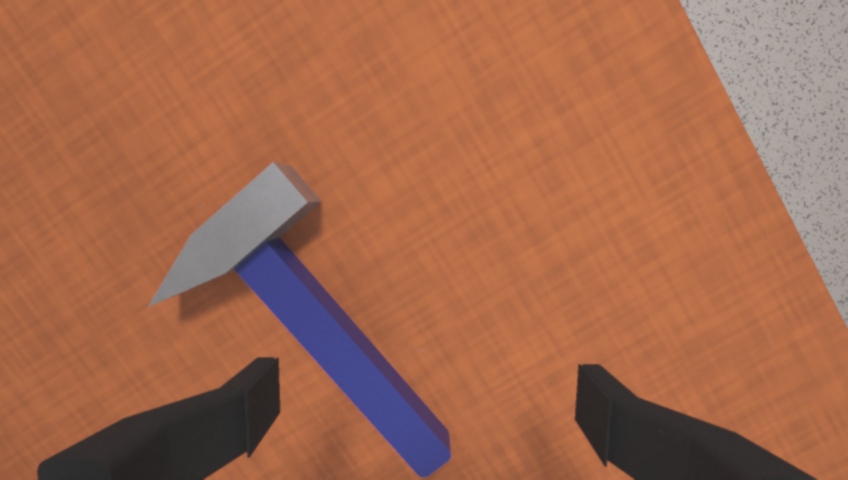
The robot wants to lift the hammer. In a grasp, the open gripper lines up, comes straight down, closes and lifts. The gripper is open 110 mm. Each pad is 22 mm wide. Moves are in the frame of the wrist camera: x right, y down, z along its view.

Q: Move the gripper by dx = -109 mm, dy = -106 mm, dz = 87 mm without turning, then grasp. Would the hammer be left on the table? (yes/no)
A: yes

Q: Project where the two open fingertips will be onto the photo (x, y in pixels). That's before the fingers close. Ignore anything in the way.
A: (152, 152) and (335, 155)

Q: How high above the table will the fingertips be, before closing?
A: 9 mm

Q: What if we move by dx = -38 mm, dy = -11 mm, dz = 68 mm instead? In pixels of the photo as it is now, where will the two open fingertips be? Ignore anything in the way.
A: (256, 318) and (457, 322)

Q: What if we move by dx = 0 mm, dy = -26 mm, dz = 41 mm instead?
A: (311, 298) and (542, 303)

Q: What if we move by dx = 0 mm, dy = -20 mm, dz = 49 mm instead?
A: (316, 309) and (537, 313)
